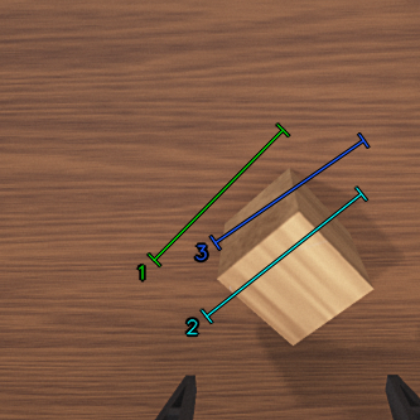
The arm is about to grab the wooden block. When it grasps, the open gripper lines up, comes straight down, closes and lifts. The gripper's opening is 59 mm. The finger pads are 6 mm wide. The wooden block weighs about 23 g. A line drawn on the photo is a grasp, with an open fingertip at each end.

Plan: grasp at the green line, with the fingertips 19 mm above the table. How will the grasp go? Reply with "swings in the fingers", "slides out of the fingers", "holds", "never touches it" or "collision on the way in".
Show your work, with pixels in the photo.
Open fingertips: [154, 259] and [282, 130]
Way in: clear.
Between the pads: nothing. They close 10 mm to the side of it.
Answer: never touches it
